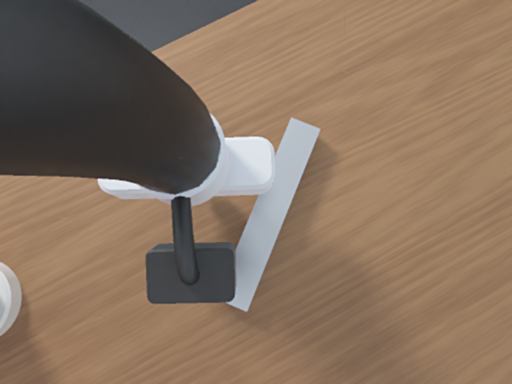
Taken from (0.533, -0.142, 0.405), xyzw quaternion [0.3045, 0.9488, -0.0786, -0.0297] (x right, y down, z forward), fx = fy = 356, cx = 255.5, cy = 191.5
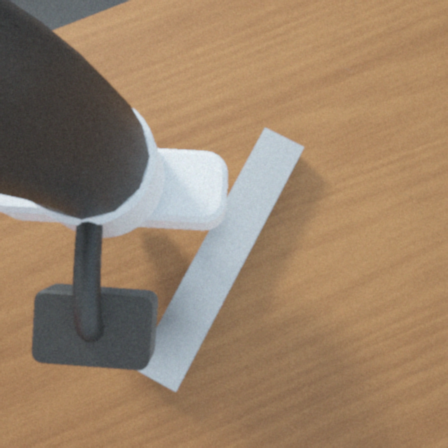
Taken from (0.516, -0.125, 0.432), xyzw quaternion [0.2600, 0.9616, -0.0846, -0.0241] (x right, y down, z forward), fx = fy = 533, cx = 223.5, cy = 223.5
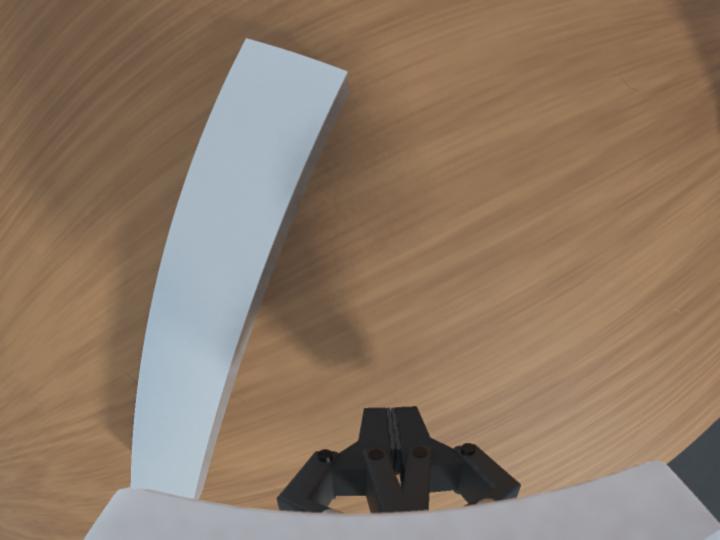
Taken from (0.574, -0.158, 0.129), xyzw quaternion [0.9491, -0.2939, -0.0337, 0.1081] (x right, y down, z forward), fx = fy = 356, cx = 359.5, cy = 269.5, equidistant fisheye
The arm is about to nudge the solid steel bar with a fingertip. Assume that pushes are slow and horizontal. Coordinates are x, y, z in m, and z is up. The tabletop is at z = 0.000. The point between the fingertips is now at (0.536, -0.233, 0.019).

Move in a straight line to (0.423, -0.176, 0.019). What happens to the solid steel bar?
It slides, and turns clockwise by about 25° (seen from above).
